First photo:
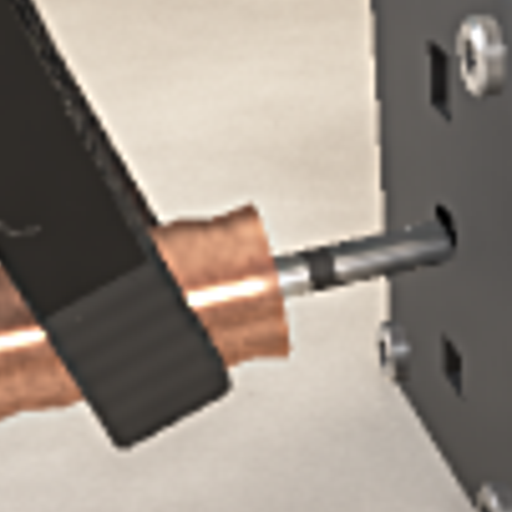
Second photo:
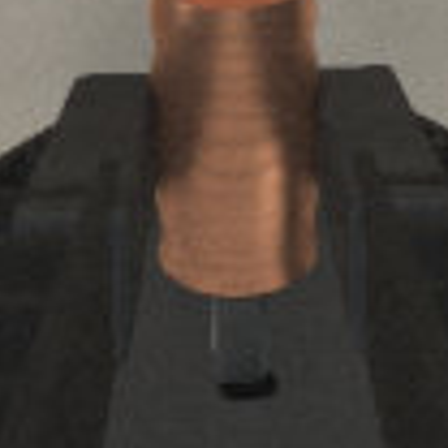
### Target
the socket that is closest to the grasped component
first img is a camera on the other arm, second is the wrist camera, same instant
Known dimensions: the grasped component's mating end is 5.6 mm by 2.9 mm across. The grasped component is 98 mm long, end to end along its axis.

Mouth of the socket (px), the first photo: (446, 226)
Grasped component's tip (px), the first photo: (445, 240)
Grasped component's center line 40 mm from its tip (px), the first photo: (14, 336)
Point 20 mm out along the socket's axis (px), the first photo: (230, 254)
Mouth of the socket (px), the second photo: (248, 385)
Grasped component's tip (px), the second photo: (241, 374)
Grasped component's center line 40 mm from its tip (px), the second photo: (234, 43)
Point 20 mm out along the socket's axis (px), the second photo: (244, 241)
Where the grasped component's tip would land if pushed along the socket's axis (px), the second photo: (241, 376)
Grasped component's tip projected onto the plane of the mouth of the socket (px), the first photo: (448, 240)
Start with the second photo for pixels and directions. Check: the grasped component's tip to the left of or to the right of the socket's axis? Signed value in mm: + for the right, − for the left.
-1
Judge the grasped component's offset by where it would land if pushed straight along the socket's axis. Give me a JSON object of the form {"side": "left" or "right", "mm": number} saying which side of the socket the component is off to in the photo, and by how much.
{"side": "left", "mm": 1}
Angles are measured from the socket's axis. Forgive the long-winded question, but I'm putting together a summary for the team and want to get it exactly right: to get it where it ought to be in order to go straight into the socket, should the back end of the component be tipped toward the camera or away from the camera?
Toward
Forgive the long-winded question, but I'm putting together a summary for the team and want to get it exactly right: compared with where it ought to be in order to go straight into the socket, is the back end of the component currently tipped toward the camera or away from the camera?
Away
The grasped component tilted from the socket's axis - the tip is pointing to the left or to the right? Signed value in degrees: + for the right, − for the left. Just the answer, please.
-0.3
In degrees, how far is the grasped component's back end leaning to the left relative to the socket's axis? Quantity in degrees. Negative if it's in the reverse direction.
-0.3
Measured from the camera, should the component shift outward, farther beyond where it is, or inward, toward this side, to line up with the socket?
Inward
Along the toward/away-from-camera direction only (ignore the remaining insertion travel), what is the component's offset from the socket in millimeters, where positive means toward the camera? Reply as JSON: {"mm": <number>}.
{"mm": -1}
